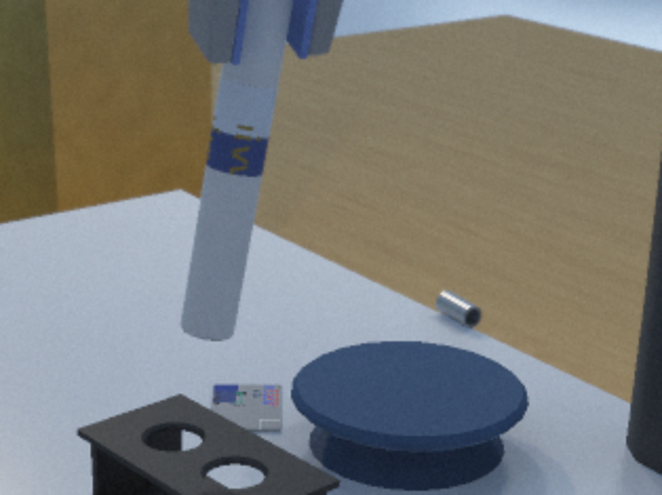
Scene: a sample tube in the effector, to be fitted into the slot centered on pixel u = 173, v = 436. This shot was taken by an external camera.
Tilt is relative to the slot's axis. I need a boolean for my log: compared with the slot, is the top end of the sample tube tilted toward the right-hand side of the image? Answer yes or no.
yes

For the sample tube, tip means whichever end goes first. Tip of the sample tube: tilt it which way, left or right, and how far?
10° to the right

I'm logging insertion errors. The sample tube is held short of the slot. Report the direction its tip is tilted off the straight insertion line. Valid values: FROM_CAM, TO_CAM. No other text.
TO_CAM

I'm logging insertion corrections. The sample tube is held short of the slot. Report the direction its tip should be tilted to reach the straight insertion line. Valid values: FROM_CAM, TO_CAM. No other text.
FROM_CAM

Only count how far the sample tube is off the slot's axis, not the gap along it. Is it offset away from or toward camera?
Away

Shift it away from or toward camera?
Toward

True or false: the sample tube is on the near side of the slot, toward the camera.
False

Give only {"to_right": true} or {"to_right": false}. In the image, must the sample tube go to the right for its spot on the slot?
{"to_right": false}

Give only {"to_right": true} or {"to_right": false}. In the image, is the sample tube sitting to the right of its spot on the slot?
{"to_right": true}
